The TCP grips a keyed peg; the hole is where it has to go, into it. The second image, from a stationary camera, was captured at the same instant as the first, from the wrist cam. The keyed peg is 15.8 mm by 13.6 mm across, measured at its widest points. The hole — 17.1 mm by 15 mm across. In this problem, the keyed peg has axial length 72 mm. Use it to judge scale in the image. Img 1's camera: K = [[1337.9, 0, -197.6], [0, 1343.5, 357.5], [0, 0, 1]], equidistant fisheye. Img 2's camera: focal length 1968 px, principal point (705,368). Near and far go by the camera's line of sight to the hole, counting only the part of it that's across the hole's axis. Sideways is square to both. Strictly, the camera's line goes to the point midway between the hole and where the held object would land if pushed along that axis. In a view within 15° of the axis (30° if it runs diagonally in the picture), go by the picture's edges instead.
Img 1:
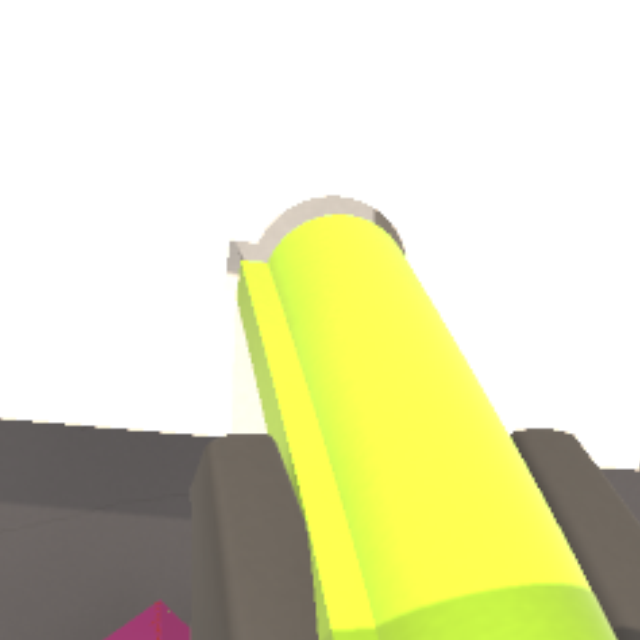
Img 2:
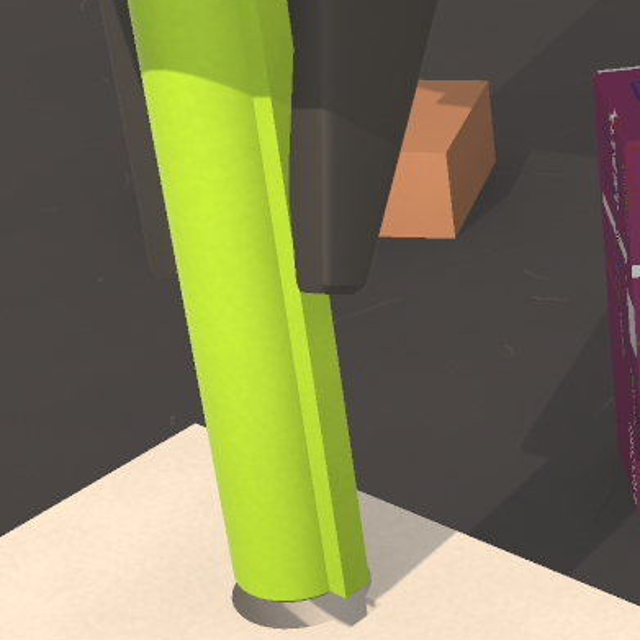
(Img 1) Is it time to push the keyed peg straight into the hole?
Yes. It's lined up and straight, so push it straight in.
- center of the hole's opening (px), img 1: (329,274)
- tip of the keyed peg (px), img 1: (334,285)
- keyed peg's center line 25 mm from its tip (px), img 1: (385,404)
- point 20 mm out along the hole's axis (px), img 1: (368,362)
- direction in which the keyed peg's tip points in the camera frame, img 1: [0.21, -0.39, 0.89]
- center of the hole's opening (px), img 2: (301,586)
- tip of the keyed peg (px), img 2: (298,568)
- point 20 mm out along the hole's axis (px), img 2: (275,429)
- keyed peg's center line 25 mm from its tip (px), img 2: (265,368)
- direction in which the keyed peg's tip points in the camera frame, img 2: [0.03, 0.86, 0.50]
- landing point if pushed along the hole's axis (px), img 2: (301,585)
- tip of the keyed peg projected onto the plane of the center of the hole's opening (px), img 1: (330,276)
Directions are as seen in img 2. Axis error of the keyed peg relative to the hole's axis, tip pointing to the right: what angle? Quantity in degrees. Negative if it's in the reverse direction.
0
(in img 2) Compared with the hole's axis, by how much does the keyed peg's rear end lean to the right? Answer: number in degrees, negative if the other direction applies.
0
